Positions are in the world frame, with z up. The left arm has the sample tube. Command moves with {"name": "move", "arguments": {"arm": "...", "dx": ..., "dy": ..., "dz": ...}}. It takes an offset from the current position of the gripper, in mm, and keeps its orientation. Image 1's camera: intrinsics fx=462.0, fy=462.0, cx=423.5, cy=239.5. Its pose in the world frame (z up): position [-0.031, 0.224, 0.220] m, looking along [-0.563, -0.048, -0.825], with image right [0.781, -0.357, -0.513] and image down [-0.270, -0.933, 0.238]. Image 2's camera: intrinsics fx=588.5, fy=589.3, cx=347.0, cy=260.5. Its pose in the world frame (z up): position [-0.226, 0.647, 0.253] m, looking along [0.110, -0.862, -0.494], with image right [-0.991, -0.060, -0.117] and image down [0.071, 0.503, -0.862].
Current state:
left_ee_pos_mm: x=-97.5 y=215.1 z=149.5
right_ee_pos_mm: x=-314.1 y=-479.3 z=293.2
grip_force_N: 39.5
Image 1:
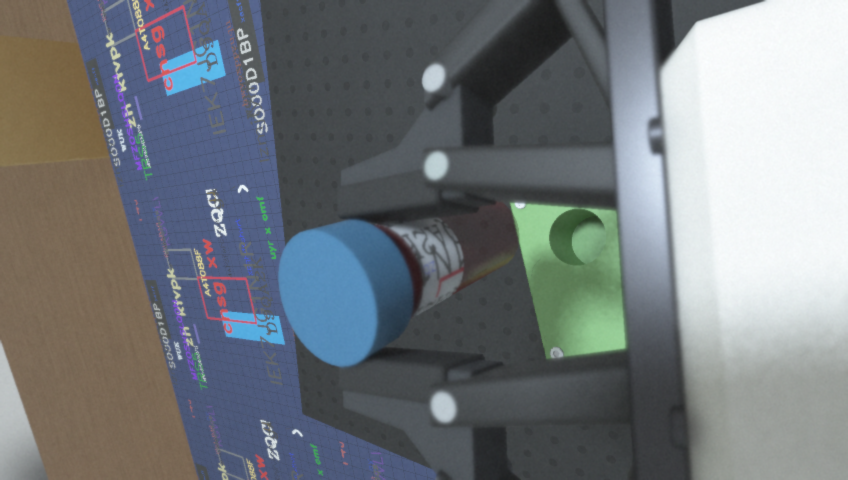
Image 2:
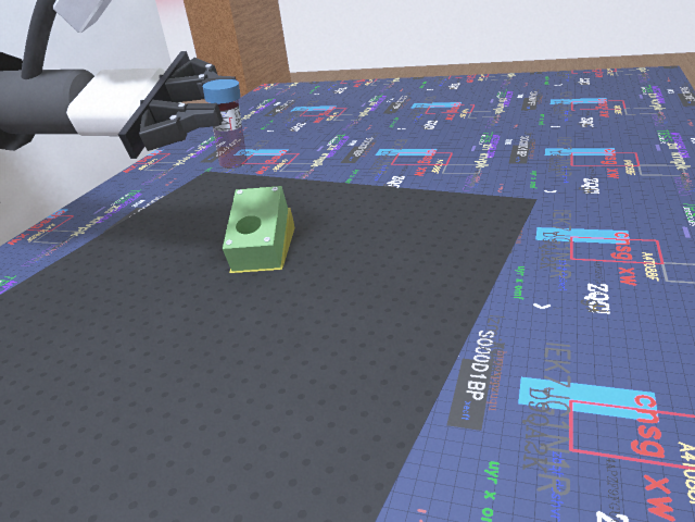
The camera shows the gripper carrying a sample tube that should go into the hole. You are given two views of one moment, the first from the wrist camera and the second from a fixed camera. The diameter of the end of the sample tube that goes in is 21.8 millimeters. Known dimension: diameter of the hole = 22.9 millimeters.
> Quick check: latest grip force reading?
39.5 N
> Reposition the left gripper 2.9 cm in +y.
{"name": "move", "arguments": {"arm": "left", "dx": 0.0, "dy": 29.0, "dz": 0.0}}
